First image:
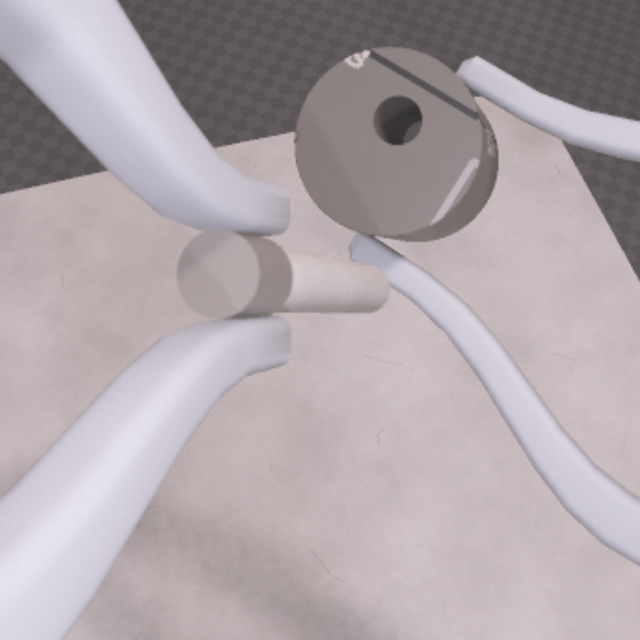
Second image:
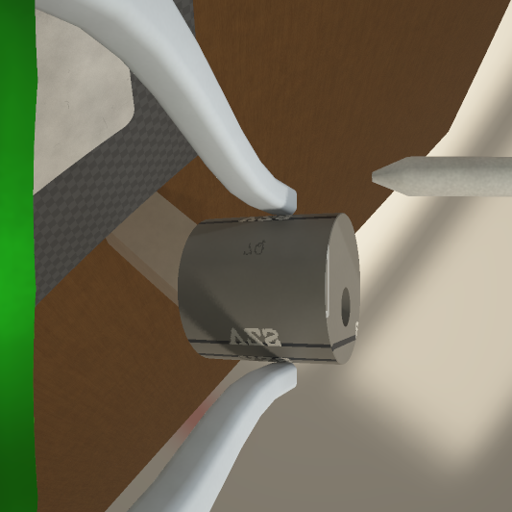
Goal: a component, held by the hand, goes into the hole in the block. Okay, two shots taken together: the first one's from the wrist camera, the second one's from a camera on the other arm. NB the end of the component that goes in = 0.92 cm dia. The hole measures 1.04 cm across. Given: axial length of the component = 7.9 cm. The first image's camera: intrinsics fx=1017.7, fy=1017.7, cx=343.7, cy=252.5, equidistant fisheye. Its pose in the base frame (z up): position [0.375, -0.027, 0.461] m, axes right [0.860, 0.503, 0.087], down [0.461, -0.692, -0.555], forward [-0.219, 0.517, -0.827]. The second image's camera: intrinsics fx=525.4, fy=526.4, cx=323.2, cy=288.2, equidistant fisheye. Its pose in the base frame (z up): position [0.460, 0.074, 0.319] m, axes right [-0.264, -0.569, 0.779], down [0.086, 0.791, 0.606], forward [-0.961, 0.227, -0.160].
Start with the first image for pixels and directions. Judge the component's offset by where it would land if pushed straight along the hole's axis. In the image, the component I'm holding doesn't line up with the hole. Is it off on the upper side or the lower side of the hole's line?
lower
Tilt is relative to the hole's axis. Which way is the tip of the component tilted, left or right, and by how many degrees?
Right, 2 degrees
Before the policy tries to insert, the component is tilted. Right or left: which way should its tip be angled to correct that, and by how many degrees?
Left, 2 degrees
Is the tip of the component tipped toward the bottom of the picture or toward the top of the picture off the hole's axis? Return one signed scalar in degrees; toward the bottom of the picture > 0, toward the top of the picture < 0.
+2
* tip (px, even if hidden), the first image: (377, 290)
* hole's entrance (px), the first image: (397, 120)
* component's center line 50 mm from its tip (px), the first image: (294, 281)
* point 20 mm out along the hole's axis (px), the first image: (377, 105)
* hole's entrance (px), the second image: (345, 307)
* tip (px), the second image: (372, 177)
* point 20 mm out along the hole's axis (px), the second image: (421, 307)
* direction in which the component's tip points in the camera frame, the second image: [-0.98, -0.01, 0.21]
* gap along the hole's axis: 10 mm
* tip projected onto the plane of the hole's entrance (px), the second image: (329, 179)
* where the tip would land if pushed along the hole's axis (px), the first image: (387, 289)
